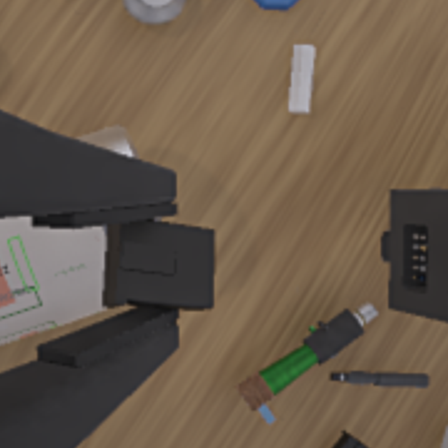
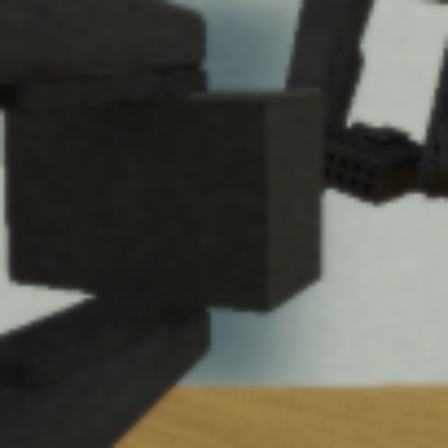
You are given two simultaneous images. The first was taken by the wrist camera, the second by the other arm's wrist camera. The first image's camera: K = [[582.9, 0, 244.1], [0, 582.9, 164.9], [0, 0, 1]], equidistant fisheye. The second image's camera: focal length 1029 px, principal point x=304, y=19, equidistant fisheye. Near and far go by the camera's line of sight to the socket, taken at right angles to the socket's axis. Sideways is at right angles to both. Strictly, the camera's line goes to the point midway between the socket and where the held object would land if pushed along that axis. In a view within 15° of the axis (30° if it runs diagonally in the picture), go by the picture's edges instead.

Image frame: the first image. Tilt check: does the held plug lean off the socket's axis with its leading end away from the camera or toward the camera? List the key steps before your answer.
If it were straight, the held plug would be seen about 65° from end-on
It's seen about 63° from end-on
Its back end leans 65 - 63 = 2° toward the camera, so its leading end points away from the camera
=> Away
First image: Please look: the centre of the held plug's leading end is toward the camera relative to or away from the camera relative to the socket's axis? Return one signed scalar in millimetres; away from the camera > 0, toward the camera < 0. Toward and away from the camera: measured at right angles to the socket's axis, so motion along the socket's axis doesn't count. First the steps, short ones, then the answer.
The first image: leading end at x=206, y=270, socket at x=415, y=258
The second image: leading end at x=341, y=170, socket at x=186, y=188
Let g be the gap along the axis, d the offset away from the first image's camera, and s the offset downward in the first image
s ≈ -2.3 mm
In the first image it looks 39.7 mm out along the axis: 0.7 g + 0.71 d + 0.01 s = 39.7
In the second image it looks 24.6 mm out along the axis: 0.47 g - 0.43 d - 0.77 s = 24.6
Solving: g = 52.4 mm, d = 4.2 mm
=> 4.2
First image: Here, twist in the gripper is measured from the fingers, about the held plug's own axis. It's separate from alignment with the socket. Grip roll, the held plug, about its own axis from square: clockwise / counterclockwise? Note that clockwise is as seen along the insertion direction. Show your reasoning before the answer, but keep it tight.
Across its leading end, its midline runs from x=205, y=310 to x=207, y=232
Square in the fingers, that would run from x=200, y=309 to x=212, y=231
So it's rolled about 16° counterclockwise
=> Counterclockwise
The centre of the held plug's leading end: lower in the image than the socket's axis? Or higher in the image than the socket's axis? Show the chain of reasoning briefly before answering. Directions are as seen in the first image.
Leading end at x=206, y=270, socket at x=415, y=258
Gap along the axis ≈ 52.7 mm
Pushed straight in, it lands at x=402, y=250
Its miss has a component of 9.3 px up in the image
Scale that way ≈ 4.13 px/mm
Offset = 9.3 / 4.13 = 2.3 mm
=> Higher
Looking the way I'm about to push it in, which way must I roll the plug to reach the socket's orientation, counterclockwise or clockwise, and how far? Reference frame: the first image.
Clockwise, 16°.
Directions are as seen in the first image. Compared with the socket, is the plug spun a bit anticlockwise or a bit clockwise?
anticlockwise
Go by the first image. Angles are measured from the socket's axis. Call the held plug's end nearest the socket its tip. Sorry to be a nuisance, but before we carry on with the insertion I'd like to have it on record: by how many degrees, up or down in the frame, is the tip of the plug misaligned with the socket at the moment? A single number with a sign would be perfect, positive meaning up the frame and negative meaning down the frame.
-10°
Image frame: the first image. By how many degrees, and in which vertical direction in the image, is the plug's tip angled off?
10° down
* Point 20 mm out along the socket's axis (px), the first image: x=351, y=267
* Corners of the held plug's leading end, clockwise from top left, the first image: x=198, y=235, x=216, y=228, x=214, y=308, x=196, y=312
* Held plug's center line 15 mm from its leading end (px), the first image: x=133, y=262
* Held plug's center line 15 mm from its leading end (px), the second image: x=382, y=159
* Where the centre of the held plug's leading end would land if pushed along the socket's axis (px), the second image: x=199, y=226
